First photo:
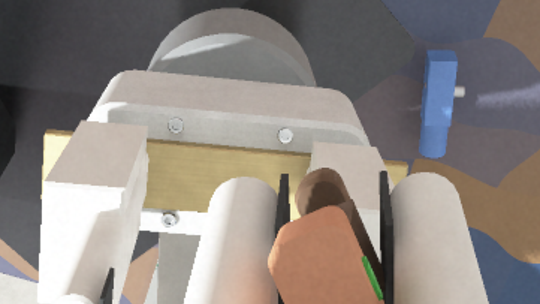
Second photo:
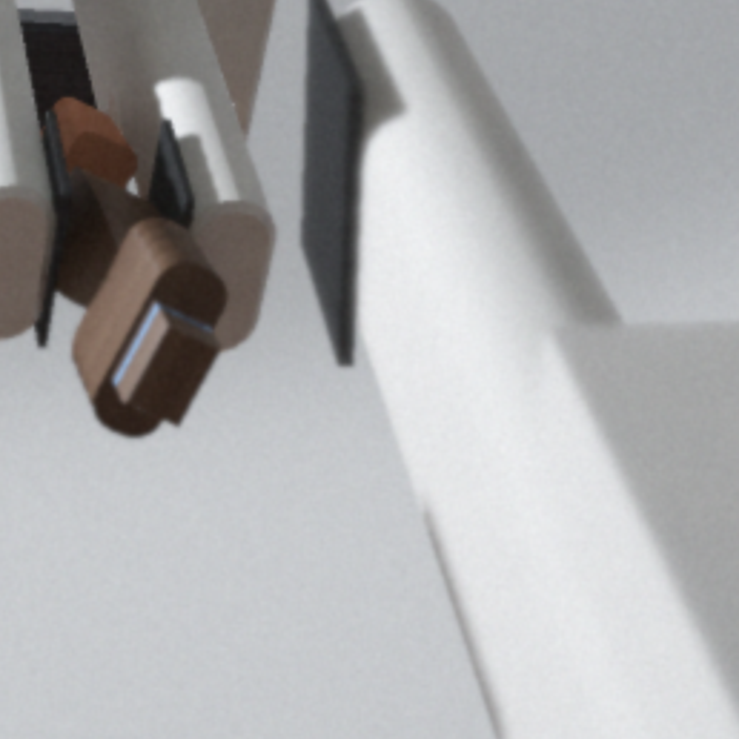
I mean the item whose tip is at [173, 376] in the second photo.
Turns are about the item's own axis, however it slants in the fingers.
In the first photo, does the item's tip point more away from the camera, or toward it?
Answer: away
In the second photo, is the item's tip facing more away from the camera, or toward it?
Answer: toward
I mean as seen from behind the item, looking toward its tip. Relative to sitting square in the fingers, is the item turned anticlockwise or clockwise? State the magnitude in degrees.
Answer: anticlockwise, 22 deg
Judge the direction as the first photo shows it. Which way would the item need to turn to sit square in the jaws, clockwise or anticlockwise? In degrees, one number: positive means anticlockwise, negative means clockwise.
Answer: -22
